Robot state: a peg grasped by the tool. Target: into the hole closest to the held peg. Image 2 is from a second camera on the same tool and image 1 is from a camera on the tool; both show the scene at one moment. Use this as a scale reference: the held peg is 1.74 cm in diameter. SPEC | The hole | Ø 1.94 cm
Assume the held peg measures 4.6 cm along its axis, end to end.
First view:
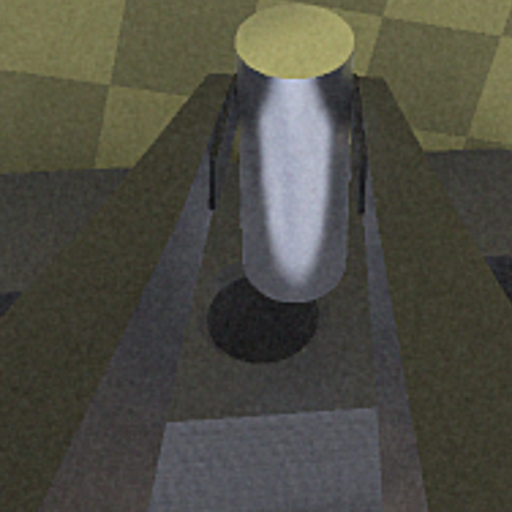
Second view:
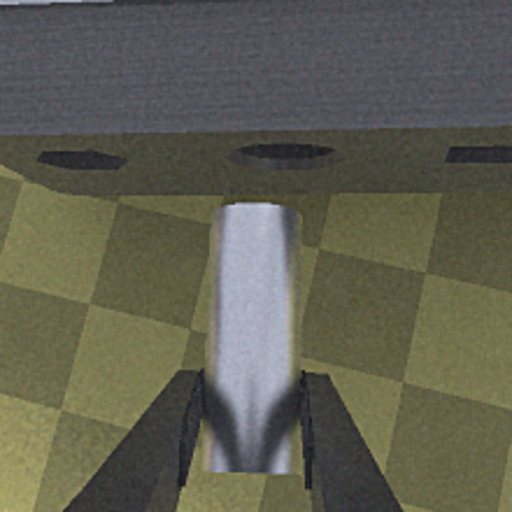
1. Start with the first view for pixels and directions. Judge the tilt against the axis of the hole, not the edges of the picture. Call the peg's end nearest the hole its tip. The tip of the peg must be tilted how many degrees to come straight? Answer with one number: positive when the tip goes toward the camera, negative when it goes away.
+7°

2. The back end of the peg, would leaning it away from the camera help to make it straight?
Yes

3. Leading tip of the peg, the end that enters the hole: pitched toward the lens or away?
Away

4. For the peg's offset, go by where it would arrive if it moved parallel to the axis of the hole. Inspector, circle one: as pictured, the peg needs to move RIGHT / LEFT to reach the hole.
Left

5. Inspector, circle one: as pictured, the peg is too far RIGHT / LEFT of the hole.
Right
